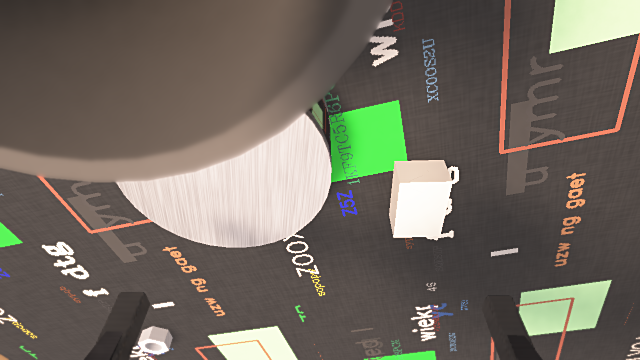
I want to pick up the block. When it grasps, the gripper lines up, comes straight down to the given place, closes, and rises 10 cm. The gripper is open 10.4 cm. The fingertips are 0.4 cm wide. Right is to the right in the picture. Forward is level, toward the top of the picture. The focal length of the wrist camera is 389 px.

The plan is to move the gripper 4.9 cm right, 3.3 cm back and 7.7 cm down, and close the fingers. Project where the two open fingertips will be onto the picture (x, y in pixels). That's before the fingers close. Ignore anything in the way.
(311, 206) and (512, 208)

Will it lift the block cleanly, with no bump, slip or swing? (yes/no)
yes

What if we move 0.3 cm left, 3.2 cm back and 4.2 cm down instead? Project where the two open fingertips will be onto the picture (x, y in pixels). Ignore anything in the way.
(193, 258) and (426, 261)

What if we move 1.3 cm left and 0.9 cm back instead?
(117, 313) and (436, 317)
